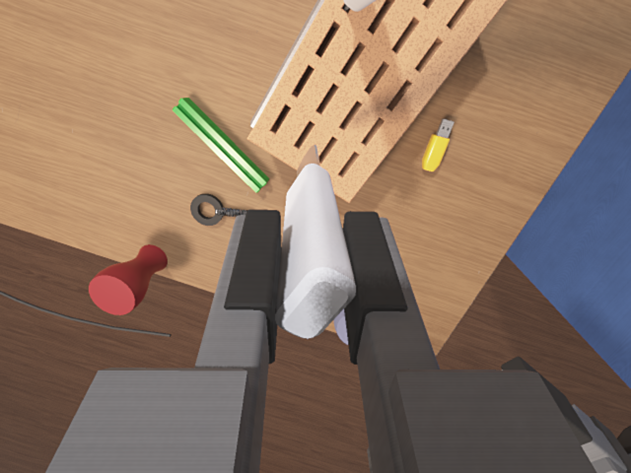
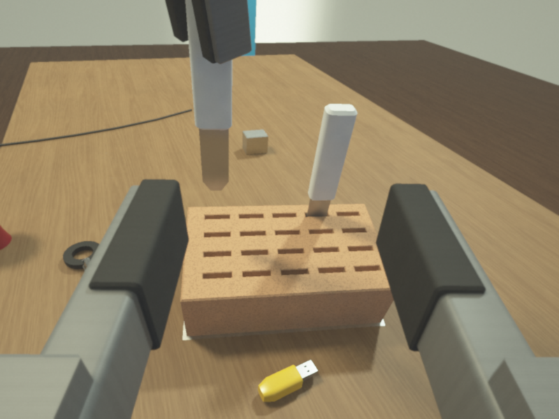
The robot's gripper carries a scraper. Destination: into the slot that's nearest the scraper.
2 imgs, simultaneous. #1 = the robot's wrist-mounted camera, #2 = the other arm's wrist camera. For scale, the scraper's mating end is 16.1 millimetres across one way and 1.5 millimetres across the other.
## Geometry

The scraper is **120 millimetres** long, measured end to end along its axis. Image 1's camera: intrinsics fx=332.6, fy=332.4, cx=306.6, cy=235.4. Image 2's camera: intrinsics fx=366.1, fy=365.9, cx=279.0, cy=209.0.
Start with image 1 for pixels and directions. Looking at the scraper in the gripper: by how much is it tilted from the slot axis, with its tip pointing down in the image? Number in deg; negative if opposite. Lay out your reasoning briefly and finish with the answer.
Tip at (306, 154)
50 mm back along its center line: (308, 188)
If it were straight, that would be at (308, 188)
The difference has a component of 0.1 px up in the image
At about 2.39 px/mm, that's 0.1 / 2.39 = 0.0 mm
Its tail end leans asin(0.0 / 50) = 0° that way
Final answer: 0

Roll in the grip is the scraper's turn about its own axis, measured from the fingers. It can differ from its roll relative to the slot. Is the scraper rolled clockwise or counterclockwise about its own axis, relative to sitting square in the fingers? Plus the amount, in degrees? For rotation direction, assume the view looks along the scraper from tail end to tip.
Clockwise, 32°

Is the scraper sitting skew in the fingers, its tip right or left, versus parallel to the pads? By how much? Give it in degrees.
0°

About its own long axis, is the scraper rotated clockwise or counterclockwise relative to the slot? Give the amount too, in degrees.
0°

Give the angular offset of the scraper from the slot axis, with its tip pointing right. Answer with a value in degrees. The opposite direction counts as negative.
0
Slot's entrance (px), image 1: (304, 135)
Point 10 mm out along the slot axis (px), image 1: (304, 139)
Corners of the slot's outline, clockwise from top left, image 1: (309, 120), (315, 124), (299, 149), (293, 146)
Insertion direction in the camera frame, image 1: [-0.01, -0.49, 0.87]
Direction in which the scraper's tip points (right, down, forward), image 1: [-0.02, -0.49, 0.87]
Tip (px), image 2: (216, 190)
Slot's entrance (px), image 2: (217, 234)
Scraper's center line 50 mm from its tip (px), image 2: (213, 120)
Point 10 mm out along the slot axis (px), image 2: (217, 224)
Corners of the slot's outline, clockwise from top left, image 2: (204, 232), (230, 231), (230, 236), (203, 237)
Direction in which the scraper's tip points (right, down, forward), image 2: [-0.09, 0.71, 0.70]
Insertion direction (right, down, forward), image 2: [-0.09, 0.71, 0.70]
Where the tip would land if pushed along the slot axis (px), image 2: (217, 235)
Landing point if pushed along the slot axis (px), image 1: (305, 135)

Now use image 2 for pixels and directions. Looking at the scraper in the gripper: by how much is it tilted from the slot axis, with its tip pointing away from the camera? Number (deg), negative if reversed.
0
